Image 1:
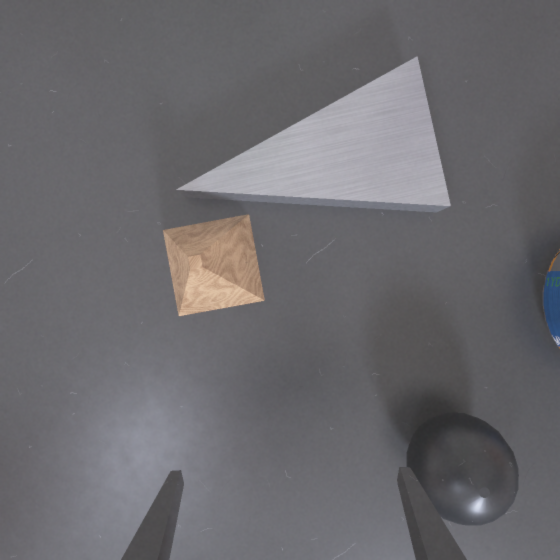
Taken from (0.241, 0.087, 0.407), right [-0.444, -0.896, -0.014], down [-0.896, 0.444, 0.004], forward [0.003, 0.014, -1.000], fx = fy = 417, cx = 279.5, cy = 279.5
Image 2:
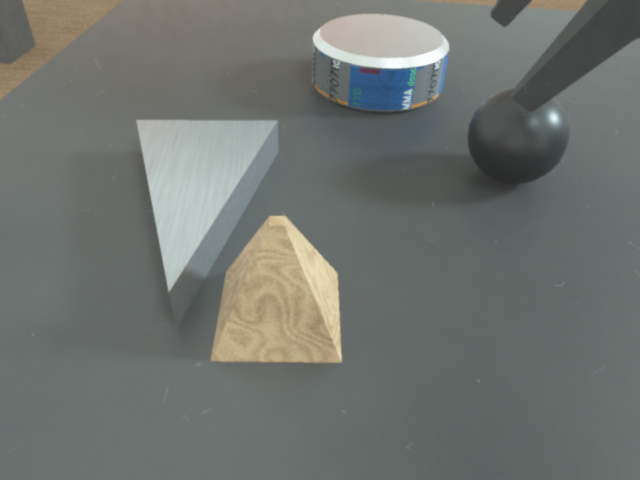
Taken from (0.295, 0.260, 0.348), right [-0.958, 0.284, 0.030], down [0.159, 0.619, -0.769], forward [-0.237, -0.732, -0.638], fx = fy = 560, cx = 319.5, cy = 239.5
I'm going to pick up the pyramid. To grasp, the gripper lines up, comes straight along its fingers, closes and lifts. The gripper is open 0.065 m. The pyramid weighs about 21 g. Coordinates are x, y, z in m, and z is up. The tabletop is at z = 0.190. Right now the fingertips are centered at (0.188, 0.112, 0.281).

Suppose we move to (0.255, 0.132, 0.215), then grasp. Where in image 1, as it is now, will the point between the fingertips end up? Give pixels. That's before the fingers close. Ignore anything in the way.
(184, 295)

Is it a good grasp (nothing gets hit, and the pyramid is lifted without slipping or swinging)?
No

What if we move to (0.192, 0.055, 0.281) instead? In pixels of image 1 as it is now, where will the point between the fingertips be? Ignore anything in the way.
(453, 380)

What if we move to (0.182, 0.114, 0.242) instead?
(289, 443)

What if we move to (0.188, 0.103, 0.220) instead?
(306, 401)
